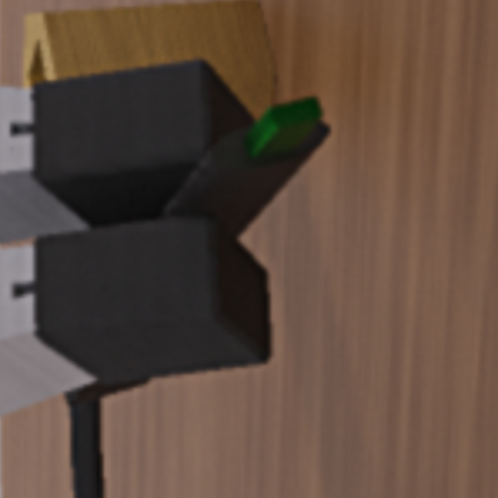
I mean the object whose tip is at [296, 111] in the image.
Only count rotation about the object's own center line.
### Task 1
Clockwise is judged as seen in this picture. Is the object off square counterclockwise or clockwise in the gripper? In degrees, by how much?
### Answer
16° counterclockwise
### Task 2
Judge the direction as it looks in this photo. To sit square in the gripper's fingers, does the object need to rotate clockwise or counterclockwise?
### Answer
clockwise
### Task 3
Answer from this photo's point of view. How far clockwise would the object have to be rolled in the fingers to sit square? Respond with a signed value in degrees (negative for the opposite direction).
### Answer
16
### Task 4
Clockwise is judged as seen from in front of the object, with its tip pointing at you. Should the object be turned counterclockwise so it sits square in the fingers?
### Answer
no
